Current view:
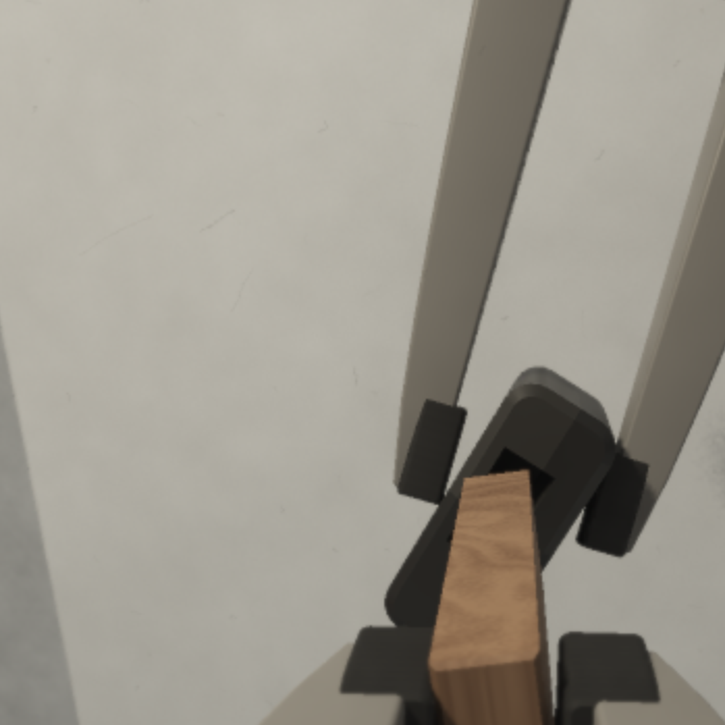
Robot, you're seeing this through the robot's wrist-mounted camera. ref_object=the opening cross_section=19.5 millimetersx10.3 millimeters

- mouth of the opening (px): (500, 509)
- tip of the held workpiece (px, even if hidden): (504, 534)
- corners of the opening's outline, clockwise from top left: (504, 446), (555, 478), (495, 571), (446, 540)
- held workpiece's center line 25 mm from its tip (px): (503, 580)
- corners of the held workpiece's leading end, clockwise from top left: (469, 480), (524, 473), (539, 585), (485, 592)
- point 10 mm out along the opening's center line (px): (497, 520)
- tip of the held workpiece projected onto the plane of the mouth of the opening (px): (512, 504)
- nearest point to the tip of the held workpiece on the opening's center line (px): (491, 539)
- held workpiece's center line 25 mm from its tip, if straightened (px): (495, 570)
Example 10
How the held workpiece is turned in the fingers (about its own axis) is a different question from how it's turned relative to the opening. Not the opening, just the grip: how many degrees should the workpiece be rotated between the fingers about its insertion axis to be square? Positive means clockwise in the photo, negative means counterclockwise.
9.1°
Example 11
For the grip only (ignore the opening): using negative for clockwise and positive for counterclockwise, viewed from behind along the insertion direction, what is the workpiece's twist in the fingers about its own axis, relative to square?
9.1°
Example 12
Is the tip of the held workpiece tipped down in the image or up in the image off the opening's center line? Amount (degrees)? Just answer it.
3.1 degrees up
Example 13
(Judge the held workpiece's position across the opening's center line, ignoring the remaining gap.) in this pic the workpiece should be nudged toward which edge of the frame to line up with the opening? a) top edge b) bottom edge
b
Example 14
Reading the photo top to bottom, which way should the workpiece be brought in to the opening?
Toward the bottom
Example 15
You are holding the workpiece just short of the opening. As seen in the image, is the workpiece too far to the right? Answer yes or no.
Yes
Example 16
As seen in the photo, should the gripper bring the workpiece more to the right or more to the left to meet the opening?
It should bring it more to the left.
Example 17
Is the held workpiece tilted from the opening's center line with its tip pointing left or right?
left
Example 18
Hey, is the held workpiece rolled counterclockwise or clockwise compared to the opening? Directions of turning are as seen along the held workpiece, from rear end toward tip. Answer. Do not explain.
counterclockwise
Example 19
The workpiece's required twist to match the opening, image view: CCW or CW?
CW
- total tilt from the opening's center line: 3.9 degrees
